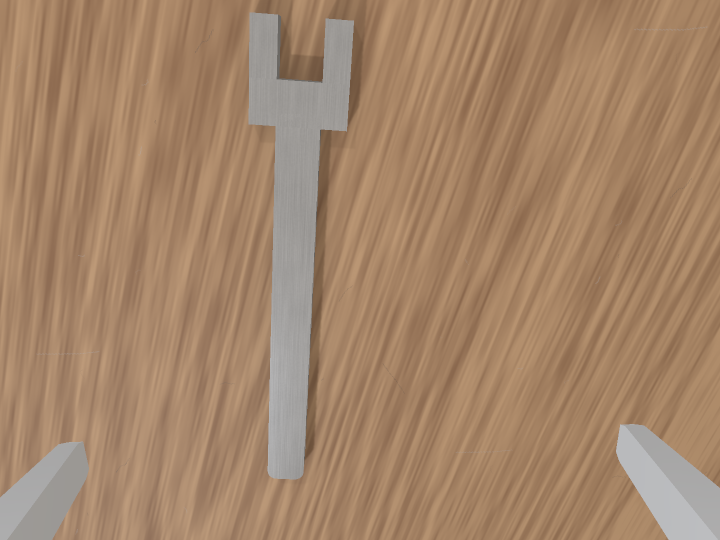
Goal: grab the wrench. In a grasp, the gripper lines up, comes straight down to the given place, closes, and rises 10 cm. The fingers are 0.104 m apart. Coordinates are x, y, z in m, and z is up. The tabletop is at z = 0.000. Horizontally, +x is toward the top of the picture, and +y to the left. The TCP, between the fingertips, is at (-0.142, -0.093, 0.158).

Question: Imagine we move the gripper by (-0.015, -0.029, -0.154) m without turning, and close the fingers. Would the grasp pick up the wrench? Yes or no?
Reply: No
